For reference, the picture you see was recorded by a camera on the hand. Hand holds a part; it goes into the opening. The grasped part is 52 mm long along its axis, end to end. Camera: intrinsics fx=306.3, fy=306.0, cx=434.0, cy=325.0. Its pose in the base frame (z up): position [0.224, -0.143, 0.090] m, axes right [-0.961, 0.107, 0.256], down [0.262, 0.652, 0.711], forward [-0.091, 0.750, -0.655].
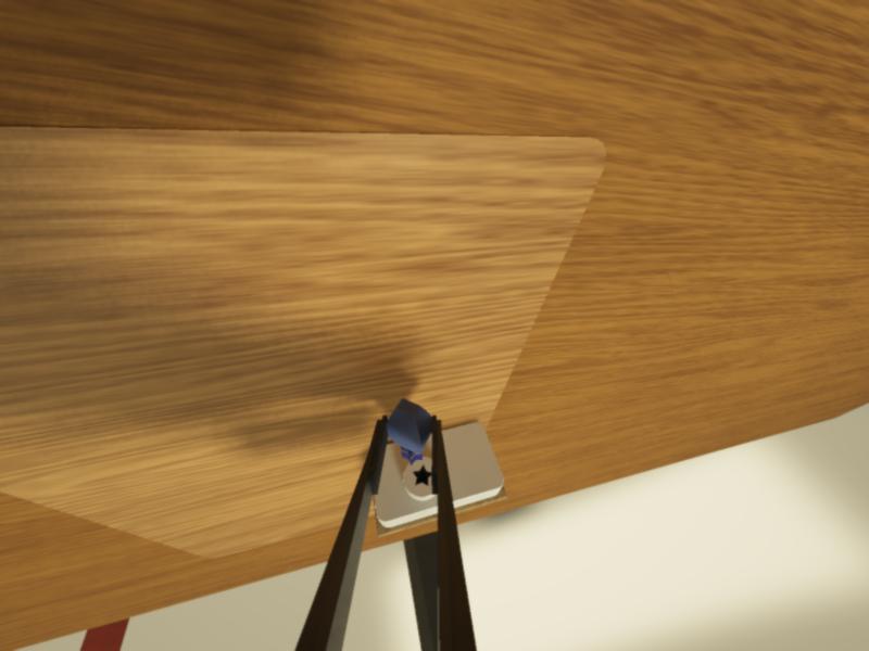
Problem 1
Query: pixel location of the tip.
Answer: [412, 455]
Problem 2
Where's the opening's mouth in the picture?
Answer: [422, 476]
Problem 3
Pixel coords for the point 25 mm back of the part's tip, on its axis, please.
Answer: [410, 434]
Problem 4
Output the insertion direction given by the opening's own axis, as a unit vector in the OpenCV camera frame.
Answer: [-0.01, 0.68, 0.73]
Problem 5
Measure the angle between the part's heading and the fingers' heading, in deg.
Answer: 69
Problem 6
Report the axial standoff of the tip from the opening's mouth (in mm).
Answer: 29.6
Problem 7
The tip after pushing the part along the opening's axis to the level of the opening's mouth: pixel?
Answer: [415, 472]
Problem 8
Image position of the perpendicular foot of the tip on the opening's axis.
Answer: [421, 458]
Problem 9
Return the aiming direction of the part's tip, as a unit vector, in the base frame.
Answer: [0.13, 0.99, 0.03]
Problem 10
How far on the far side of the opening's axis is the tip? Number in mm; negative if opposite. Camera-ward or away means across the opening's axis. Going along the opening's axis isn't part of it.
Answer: 2.5
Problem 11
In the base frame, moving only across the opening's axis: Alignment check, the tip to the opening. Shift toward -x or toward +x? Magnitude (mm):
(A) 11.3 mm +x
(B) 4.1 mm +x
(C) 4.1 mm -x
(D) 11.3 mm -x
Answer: C
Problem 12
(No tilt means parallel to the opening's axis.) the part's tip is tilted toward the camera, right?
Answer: yes
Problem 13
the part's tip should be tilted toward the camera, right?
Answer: no
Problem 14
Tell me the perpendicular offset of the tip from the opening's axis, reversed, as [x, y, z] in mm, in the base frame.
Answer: [-4.1, 0.5, 3.0]
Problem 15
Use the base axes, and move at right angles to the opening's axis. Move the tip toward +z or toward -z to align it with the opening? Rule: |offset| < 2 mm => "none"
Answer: +z
